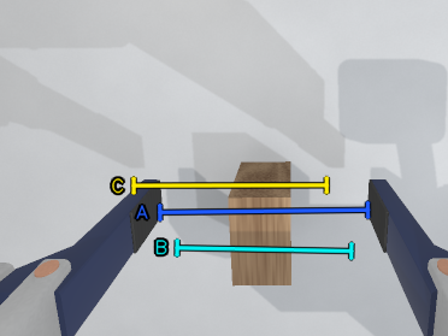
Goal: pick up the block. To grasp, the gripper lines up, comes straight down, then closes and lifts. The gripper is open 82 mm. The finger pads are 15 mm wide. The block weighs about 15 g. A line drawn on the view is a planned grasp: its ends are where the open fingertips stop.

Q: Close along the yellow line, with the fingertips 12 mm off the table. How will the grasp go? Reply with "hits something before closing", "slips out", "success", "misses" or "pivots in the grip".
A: success
